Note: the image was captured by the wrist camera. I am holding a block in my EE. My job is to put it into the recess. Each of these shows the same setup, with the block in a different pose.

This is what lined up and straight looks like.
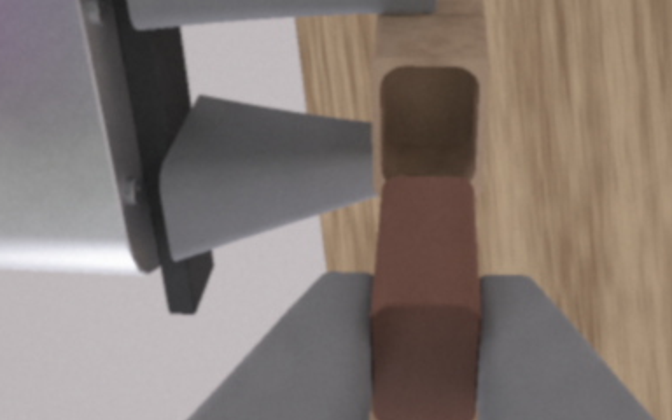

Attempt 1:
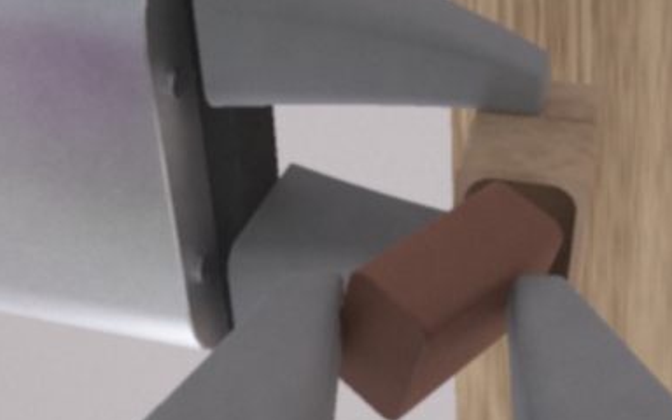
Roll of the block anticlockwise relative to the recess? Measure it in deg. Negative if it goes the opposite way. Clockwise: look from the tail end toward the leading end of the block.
-16.0
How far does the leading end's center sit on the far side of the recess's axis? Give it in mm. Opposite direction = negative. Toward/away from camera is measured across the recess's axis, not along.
-4
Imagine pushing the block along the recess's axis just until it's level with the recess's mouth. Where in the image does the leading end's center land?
(515, 223)

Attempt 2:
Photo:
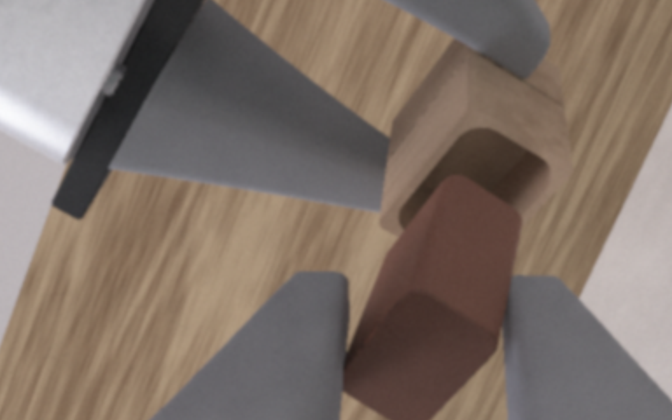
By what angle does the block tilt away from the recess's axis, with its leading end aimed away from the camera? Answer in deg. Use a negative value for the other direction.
5.6
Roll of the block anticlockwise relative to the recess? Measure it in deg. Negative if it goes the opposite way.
1.6
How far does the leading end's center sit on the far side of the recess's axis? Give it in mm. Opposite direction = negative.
-2
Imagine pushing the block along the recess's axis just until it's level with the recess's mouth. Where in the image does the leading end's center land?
(453, 188)

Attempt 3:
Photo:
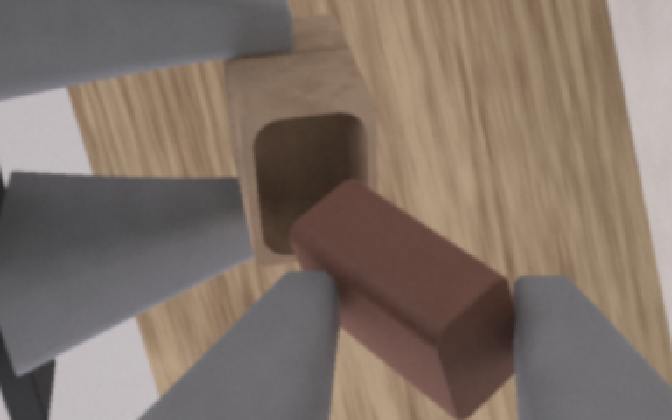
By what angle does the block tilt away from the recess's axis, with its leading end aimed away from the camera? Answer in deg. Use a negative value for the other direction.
-7.8
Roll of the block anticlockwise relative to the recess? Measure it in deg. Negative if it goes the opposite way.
16.8
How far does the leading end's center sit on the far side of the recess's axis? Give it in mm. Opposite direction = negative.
4
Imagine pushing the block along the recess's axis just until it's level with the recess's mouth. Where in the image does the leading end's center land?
(325, 207)

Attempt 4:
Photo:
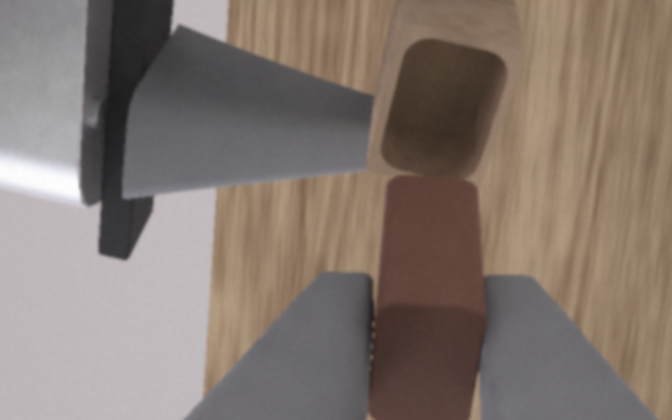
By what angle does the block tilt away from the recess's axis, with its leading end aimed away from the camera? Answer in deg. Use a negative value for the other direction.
0.0
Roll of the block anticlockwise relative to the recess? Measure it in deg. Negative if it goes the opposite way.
8.5
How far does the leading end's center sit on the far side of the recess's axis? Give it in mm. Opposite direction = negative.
8
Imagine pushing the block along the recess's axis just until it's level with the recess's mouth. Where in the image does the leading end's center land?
(428, 157)

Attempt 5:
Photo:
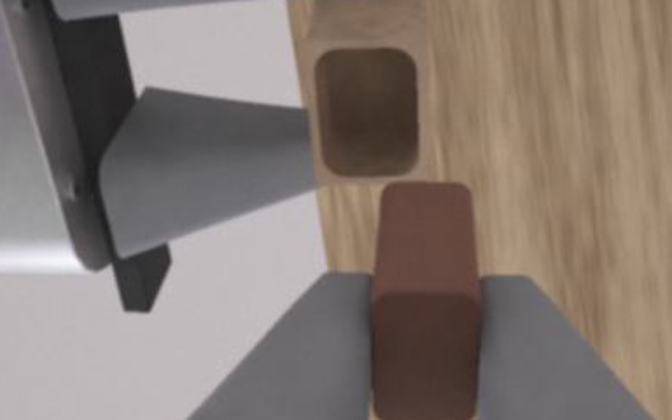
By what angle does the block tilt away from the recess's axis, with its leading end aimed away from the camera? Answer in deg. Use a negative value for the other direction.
5.8
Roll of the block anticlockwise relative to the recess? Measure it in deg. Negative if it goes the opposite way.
-1.8
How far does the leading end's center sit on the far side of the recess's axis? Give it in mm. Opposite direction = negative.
5
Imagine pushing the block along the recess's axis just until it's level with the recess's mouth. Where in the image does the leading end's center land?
(427, 150)

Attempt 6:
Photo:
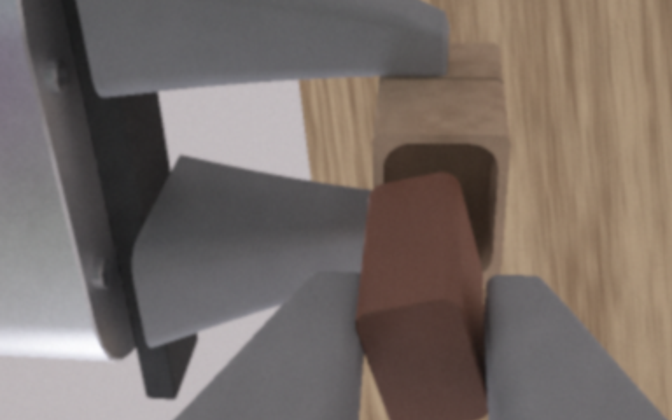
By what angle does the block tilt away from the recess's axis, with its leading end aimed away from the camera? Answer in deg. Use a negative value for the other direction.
0.1
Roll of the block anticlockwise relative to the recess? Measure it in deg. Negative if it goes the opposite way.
14.5
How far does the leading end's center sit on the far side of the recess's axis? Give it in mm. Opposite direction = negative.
1
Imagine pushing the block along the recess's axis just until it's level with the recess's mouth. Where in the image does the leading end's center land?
(427, 220)

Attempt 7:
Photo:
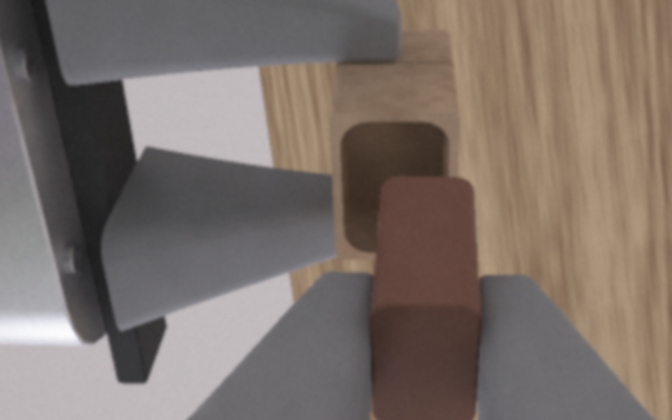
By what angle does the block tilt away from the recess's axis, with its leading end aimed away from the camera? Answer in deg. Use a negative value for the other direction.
-0.7
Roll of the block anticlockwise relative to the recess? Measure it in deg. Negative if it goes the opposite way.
0.0
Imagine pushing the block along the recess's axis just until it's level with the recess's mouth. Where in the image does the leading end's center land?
(424, 190)
